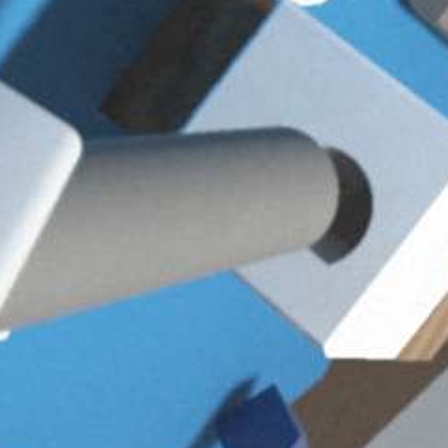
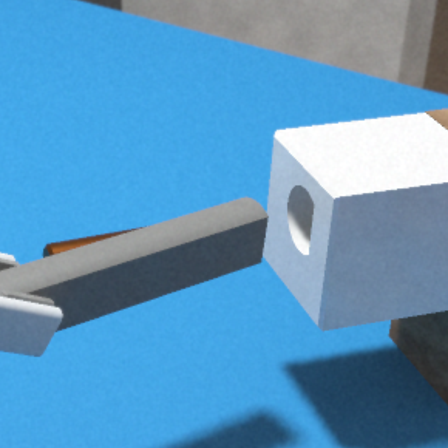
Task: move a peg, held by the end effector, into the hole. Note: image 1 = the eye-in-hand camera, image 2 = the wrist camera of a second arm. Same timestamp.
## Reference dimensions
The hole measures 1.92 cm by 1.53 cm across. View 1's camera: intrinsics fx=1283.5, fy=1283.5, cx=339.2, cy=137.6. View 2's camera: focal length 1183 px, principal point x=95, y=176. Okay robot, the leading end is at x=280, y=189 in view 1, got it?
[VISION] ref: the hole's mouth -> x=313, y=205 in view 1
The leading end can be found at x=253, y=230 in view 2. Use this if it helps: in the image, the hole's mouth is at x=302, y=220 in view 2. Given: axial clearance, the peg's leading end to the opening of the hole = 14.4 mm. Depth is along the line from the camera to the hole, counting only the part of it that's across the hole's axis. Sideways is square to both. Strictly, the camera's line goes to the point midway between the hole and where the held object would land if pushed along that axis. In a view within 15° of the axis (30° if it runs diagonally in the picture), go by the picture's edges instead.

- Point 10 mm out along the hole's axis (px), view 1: x=294, y=197
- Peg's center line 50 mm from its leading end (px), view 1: x=72, y=225
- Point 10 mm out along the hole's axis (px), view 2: x=268, y=224
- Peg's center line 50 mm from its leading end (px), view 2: x=93, y=281
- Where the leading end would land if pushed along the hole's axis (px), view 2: x=302, y=223
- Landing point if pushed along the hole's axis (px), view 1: x=308, y=201
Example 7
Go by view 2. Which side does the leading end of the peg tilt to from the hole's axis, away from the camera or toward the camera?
Away
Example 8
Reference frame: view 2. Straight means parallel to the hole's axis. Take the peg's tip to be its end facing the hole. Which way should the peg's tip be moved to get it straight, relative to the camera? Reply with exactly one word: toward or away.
toward
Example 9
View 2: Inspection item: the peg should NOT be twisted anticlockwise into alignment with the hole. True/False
False
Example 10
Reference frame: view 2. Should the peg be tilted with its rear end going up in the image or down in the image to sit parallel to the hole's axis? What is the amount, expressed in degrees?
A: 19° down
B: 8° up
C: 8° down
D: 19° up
B
